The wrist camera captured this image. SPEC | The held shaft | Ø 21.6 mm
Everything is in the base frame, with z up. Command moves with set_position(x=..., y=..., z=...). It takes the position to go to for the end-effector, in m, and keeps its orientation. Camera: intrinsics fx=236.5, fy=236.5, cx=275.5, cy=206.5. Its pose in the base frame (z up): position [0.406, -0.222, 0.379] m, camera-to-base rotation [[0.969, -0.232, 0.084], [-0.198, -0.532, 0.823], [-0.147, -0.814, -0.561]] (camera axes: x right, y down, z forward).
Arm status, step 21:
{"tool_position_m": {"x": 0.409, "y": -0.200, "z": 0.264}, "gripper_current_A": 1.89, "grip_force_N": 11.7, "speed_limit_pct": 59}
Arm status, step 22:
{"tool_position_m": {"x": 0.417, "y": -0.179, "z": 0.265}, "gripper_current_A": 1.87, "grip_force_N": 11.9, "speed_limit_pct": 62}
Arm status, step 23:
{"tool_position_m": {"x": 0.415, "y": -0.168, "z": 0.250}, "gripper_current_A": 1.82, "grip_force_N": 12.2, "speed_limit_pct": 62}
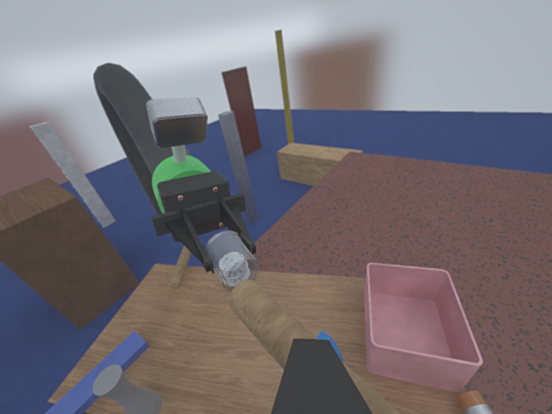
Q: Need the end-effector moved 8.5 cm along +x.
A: set_position(x=0.500, y=-0.168, z=0.250)
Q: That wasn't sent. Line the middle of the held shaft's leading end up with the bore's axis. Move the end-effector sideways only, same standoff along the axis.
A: set_position(x=0.421, y=-0.166, z=0.249)
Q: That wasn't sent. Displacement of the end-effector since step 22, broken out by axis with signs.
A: {"x": -0.002, "y": 0.011, "z": -0.015}
